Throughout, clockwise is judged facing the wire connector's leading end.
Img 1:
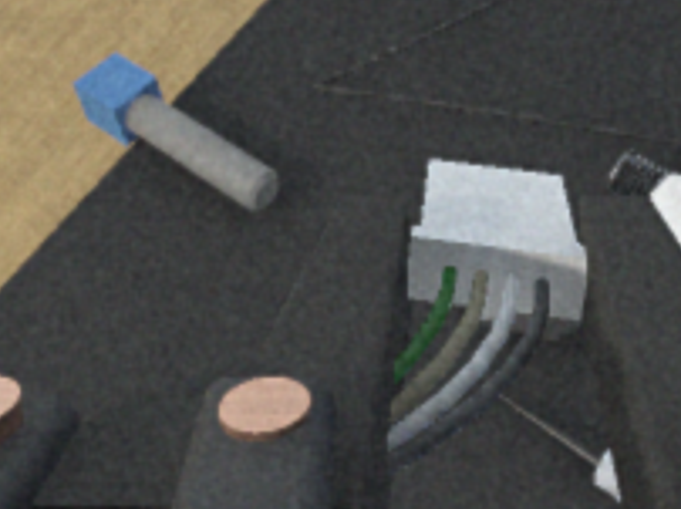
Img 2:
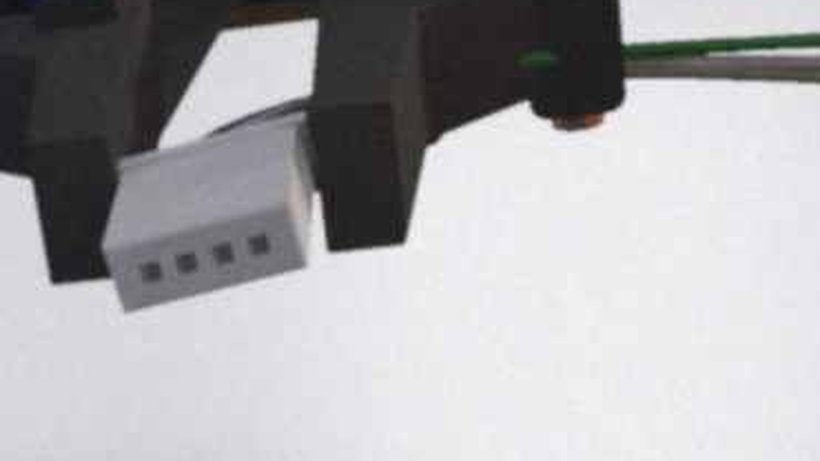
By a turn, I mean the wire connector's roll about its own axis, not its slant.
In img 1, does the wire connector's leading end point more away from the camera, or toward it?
Away

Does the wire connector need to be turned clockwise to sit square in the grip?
Yes

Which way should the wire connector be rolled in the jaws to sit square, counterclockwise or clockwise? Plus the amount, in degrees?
Clockwise, 8 degrees
